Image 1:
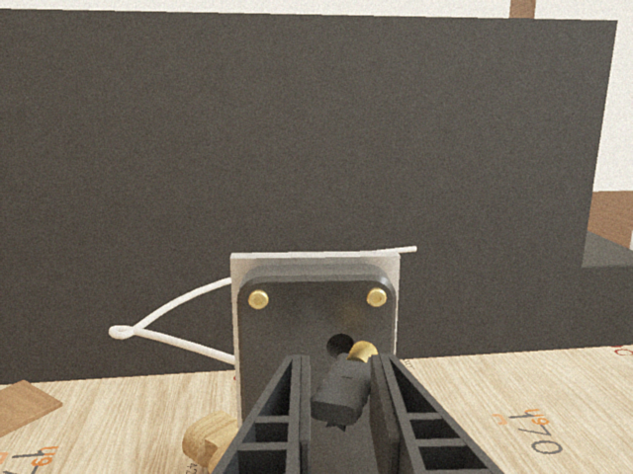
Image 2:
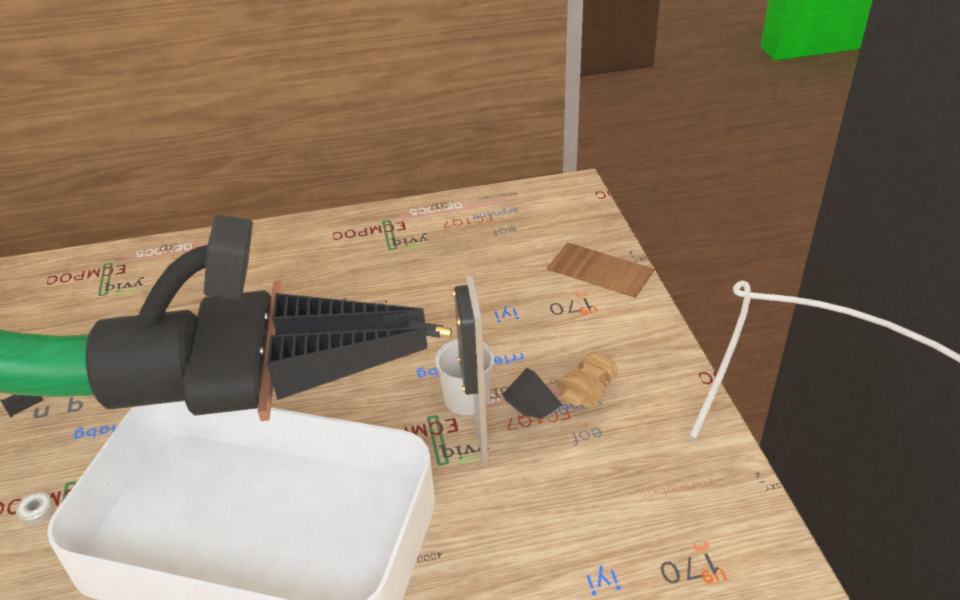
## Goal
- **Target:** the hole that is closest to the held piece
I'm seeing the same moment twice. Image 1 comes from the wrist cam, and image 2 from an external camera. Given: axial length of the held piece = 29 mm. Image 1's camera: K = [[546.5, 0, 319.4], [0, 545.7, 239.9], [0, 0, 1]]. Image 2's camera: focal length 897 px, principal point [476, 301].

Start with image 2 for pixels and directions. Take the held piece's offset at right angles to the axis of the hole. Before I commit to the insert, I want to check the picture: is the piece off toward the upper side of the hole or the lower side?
It's off toward the lower side in the picture.
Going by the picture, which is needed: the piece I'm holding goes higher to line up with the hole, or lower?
higher
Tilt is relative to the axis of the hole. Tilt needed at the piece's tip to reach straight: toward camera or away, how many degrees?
Away, 14.0°
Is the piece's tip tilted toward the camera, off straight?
Yes.
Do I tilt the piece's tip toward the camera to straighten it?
No.
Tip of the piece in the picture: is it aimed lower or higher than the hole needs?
lower
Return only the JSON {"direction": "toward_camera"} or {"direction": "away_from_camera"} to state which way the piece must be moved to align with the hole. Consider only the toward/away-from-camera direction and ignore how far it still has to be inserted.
{"direction": "away_from_camera"}
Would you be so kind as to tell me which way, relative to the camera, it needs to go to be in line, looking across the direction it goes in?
Away from the camera
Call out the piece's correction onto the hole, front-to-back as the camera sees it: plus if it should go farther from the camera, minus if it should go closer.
+5.0 mm
